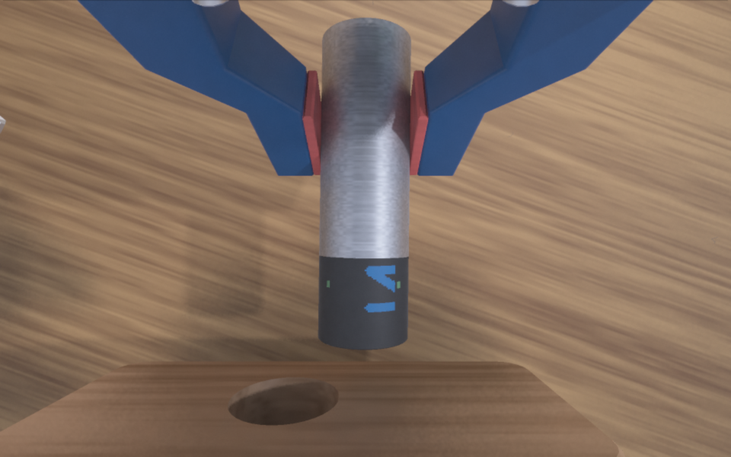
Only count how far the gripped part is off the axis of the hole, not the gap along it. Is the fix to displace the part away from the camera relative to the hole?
No
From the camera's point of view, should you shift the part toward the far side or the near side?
The near side
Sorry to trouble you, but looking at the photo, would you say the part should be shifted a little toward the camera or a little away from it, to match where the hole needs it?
toward
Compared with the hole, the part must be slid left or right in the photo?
Left
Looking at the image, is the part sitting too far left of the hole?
No
